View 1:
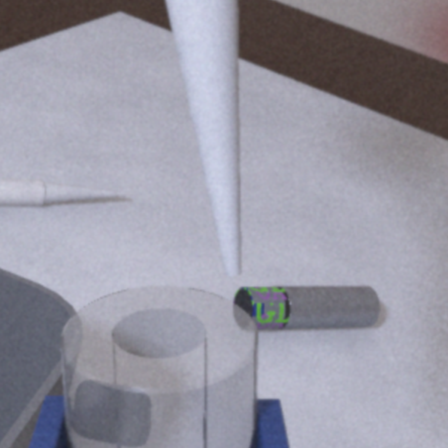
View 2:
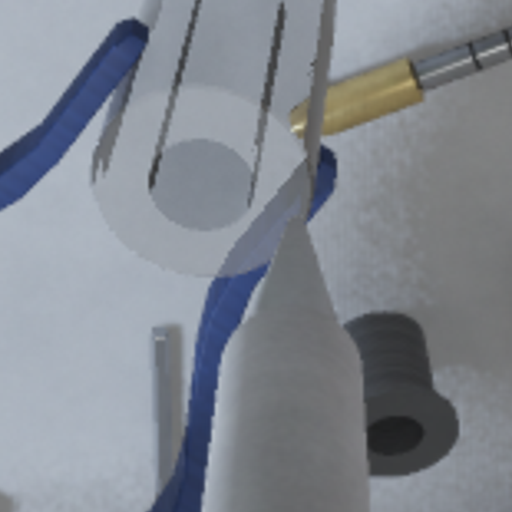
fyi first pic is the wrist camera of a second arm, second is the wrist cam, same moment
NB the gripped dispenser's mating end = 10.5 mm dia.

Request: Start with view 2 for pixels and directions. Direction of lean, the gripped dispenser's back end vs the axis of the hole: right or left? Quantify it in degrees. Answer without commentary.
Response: 1 deg right
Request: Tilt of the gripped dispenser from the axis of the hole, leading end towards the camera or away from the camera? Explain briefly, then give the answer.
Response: If it were straight, the gripped dispenser would be seen about 32° from end-on
It's seen about 17° from end-on
Its back end leans 32 - 17 = 15° towards the camera, so its leading end points away from the camera
So: away
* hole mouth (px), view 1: (159, 332)
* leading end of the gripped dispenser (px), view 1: (233, 274)
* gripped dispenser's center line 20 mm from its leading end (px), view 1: (216, 122)
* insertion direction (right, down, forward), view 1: [0.02, 0.94, 0.35]
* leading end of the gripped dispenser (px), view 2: (296, 224)
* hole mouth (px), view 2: (201, 185)
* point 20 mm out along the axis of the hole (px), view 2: (179, 285)
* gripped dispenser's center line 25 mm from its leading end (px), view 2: (293, 300)
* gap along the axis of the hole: 5.3 mm
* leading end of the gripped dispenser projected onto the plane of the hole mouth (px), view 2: (299, 199)
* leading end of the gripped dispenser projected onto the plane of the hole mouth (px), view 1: (233, 309)
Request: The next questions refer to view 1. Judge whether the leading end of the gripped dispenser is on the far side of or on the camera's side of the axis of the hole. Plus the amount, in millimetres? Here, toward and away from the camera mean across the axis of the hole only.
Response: 5.5 mm to the far side
